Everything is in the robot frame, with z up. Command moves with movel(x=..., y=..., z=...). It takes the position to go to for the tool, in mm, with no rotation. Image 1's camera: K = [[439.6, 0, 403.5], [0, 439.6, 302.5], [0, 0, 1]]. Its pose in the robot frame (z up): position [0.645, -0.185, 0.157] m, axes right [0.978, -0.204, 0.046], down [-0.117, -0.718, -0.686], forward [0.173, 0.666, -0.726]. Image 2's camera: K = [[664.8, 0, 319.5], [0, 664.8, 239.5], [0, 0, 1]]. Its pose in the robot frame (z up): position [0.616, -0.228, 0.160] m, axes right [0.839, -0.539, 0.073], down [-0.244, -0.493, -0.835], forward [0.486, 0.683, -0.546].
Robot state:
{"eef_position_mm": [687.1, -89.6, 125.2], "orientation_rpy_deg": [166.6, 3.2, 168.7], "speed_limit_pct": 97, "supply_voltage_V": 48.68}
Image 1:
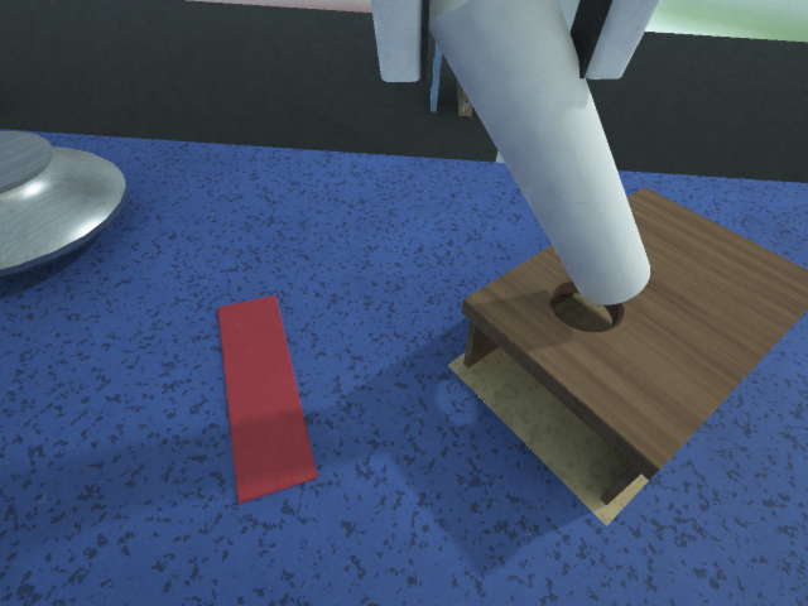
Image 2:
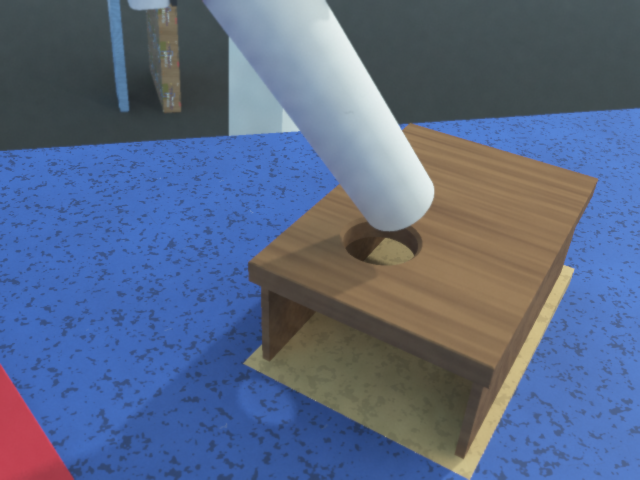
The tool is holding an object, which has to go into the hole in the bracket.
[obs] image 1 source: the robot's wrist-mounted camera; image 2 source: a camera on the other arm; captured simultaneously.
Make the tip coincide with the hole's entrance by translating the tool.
movel(x=683.0, y=-88.8, z=111.4)
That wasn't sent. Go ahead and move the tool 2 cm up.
movel(x=687.1, y=-89.6, z=145.2)
